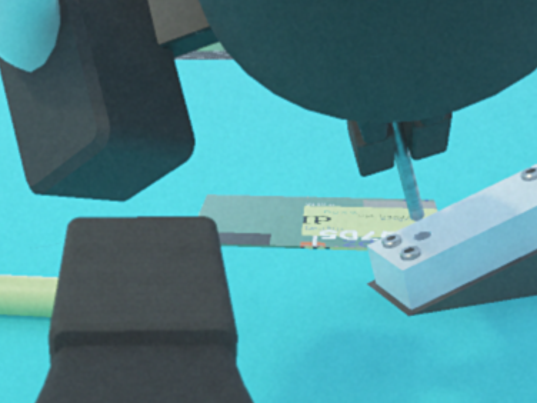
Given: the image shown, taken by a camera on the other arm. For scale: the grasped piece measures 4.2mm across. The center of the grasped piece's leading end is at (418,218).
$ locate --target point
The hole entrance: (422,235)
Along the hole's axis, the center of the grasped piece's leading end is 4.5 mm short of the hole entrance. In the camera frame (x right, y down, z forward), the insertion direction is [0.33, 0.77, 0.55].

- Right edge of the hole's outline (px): (431,233)
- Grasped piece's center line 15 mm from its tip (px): (406,171)
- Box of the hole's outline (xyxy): [413, 231, 431, 240]
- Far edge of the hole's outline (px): (421,231)
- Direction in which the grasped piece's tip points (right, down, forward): [0.37, 0.75, 0.55]
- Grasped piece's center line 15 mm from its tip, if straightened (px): (408,171)
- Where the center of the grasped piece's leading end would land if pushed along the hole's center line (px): (420,232)
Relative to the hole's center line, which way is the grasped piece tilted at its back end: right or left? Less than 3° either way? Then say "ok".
ok
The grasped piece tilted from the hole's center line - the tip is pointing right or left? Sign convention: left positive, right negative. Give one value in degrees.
-2
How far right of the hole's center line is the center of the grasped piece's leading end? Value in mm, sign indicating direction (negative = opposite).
-0.2
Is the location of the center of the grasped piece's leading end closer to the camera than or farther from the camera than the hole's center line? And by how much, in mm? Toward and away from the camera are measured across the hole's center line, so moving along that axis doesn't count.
1.8 mm farther
